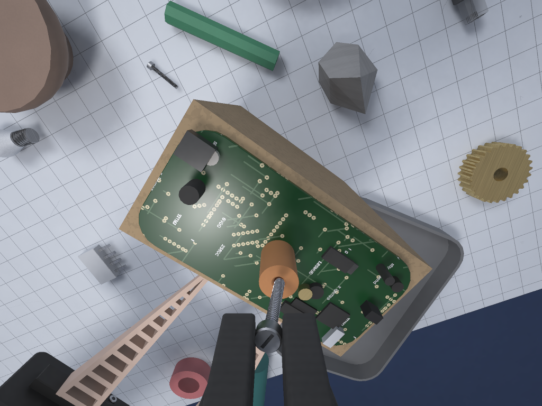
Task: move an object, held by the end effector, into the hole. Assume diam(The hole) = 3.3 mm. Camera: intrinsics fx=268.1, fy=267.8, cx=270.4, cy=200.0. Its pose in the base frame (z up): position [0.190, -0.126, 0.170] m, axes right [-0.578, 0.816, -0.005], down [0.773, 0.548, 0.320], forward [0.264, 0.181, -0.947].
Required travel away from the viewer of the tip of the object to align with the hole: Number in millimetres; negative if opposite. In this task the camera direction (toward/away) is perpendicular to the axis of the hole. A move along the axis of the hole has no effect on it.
2

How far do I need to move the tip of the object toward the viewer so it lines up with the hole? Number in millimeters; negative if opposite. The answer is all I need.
-2

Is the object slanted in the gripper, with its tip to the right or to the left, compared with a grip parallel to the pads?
Right

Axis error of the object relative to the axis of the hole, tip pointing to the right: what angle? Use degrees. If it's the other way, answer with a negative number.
7

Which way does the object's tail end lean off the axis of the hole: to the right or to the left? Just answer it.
Left

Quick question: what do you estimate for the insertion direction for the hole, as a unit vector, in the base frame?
[0.00, 0.00, -1.00]

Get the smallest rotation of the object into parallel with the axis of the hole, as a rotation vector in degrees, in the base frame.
[-11, 2, 0]

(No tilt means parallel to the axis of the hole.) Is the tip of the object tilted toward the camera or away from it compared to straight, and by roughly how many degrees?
Away from the camera, 8°

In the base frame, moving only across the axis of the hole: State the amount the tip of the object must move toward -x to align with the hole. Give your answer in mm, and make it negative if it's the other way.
-2

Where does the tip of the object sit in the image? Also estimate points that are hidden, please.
(279, 282)

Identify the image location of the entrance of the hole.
(278, 282)

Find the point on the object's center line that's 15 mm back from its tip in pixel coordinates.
(273, 313)

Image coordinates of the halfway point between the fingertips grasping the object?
(268, 333)

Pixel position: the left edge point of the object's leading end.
(274, 282)

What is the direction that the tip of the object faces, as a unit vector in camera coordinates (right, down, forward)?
[0.13, -0.18, 0.97]

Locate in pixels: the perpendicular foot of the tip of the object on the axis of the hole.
(279, 289)

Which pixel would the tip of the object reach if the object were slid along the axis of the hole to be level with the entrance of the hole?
(279, 276)

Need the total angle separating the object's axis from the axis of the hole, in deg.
11
